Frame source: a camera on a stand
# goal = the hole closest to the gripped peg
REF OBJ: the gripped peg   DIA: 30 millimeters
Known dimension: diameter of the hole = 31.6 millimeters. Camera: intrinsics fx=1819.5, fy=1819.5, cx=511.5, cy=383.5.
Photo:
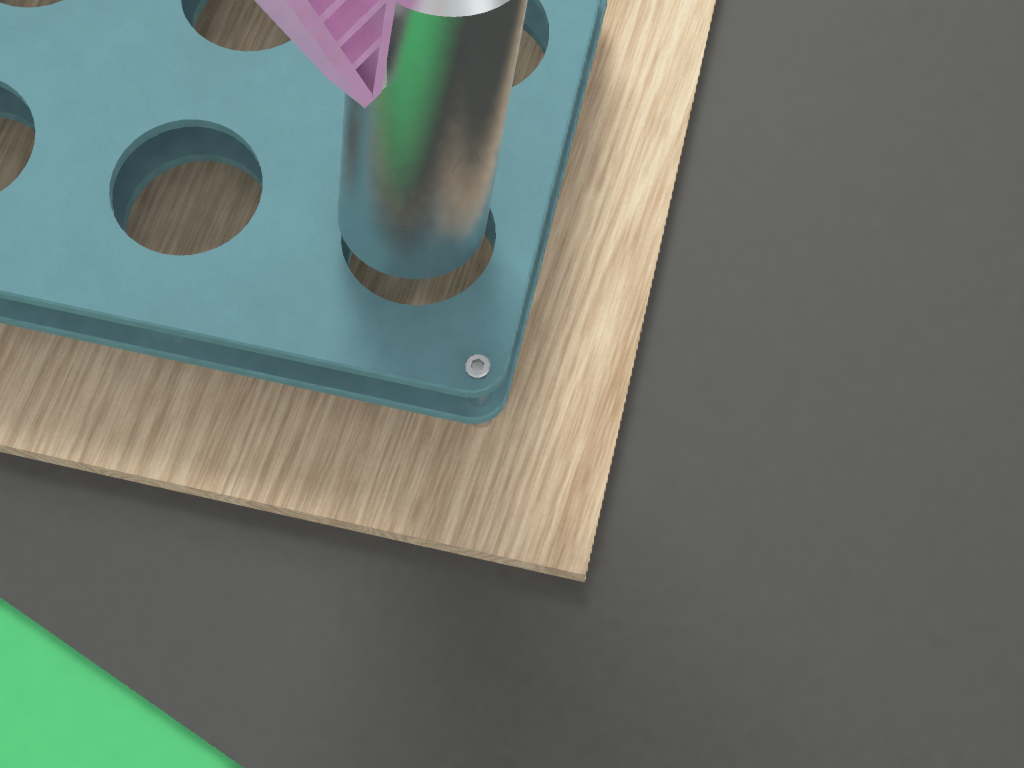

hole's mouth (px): x=418, y=234
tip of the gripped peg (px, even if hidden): x=411, y=222
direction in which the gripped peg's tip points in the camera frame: [-0.12, 0.50, 0.86]
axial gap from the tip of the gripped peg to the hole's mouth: 4 mm
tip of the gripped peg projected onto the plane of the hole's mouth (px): x=412, y=231
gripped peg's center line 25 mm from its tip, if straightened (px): x=403, y=161

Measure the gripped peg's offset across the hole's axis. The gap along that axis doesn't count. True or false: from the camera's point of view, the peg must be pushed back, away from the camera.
False

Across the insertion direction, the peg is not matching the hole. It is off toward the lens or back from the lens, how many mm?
Back from the lens, 1 mm.

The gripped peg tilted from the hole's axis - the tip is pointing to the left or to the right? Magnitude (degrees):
8.3° left

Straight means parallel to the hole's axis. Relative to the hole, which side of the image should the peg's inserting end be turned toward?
Right

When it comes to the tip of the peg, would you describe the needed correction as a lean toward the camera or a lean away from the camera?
Away

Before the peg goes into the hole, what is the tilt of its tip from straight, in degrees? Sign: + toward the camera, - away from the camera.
+7.2°
